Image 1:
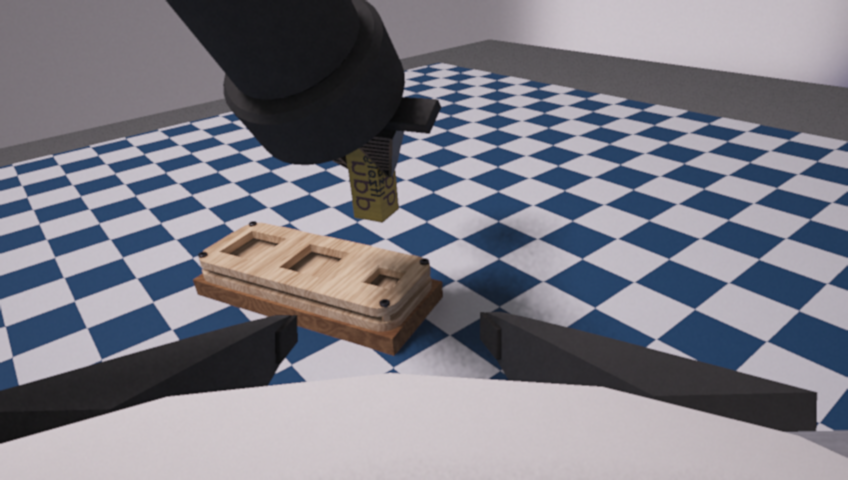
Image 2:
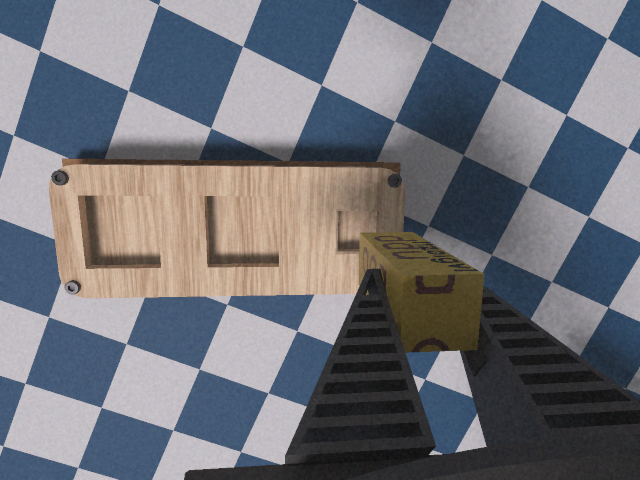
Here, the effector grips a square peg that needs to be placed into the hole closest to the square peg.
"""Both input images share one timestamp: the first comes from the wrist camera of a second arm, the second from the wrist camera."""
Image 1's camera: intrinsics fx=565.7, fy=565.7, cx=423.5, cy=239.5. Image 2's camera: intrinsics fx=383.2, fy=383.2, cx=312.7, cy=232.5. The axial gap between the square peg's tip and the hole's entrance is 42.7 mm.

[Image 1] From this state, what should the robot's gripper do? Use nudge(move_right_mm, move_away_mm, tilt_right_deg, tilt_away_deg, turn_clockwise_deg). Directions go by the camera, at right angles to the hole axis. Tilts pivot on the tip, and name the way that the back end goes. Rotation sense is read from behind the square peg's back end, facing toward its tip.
nudge(-0.1, 1.0, 0, 0, 1)
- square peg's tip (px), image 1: [377, 213]
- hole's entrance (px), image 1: [384, 276]
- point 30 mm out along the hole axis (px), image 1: [379, 232]
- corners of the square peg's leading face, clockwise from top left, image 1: [354, 217], [371, 204], [399, 209], [382, 223]
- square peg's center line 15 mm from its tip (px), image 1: [374, 188]
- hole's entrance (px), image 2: [358, 231]
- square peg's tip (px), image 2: [385, 258]
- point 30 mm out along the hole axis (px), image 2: [374, 247]
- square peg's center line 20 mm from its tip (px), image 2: [403, 276]
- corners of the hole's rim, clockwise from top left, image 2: [338, 211], [380, 211], [378, 251], [337, 252]
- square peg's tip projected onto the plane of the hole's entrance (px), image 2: [360, 233]
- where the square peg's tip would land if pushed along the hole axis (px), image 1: [384, 277]
